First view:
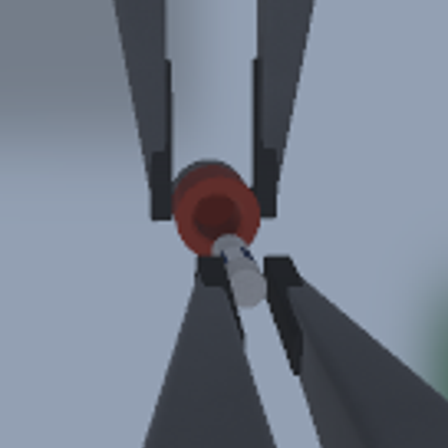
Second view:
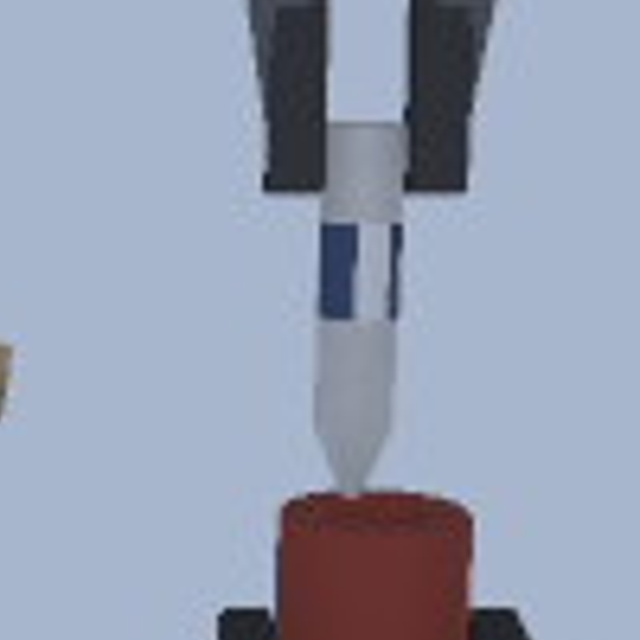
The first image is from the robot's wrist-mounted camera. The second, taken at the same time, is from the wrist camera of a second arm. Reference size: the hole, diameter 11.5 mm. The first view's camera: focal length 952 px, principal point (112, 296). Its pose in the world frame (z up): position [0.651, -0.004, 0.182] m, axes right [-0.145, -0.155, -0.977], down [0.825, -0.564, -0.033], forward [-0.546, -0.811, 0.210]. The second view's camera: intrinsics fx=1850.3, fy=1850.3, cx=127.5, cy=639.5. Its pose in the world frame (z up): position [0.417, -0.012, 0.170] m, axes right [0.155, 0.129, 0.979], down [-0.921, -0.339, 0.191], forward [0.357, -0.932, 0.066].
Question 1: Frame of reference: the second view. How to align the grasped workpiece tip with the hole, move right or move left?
right
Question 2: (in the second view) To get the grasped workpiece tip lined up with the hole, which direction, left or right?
right
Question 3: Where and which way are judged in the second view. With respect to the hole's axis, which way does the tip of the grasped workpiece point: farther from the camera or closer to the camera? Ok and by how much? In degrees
0 degrees
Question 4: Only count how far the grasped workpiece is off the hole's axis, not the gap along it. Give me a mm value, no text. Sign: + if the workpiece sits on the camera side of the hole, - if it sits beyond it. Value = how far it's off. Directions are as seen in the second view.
-6.1
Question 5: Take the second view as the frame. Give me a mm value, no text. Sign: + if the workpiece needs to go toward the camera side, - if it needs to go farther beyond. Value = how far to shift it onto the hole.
6.1
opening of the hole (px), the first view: (218, 219)
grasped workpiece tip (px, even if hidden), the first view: (226, 244)
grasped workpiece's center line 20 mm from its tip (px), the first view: (235, 265)
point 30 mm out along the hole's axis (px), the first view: (232, 248)
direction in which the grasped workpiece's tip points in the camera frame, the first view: [0.01, -0.29, 0.96]
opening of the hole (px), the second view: (375, 511)
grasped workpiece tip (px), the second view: (350, 495)
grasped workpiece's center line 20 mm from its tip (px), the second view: (357, 312)
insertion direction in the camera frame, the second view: [0.00, 0.95, 0.32]
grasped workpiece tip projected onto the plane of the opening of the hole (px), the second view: (350, 496)
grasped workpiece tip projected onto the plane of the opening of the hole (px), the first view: (226, 244)
